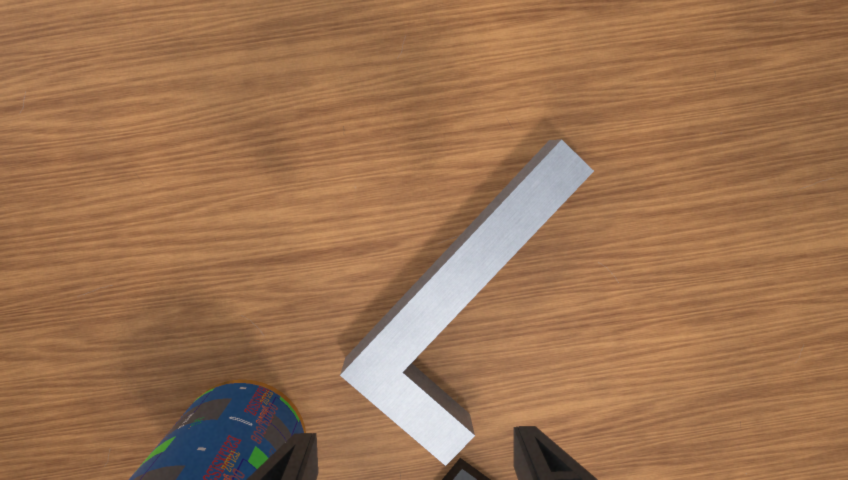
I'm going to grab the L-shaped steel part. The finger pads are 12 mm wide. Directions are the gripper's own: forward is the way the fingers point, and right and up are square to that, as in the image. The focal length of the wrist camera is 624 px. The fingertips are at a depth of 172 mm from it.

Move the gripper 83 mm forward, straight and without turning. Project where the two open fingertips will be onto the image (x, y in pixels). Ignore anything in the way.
[347, 353] and [479, 349]

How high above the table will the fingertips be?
70 mm

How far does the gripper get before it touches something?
All the way

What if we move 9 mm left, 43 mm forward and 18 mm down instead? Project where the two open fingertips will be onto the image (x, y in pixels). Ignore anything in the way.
[311, 440] and [466, 435]

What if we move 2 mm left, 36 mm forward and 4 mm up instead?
[325, 387] and [488, 382]

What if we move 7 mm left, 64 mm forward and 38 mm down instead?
[327, 465] and [467, 460]

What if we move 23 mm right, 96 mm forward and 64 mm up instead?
[398, 191] and [529, 188]

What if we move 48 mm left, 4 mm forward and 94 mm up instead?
[115, 109] and [325, 105]

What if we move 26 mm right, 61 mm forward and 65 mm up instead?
[407, 196] and [557, 192]
